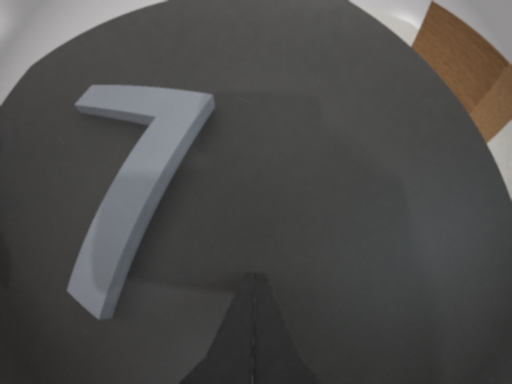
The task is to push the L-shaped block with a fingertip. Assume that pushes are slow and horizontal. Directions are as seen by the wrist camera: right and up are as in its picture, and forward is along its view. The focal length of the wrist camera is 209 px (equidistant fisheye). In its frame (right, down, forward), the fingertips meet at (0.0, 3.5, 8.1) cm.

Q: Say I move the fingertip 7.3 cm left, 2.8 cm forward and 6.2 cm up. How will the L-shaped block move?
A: It slides along with almost no turn.

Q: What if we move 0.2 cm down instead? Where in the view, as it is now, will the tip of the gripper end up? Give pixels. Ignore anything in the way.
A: (255, 280)

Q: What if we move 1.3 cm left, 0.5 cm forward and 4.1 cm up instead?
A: (225, 177)

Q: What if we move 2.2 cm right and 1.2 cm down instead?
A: (306, 299)
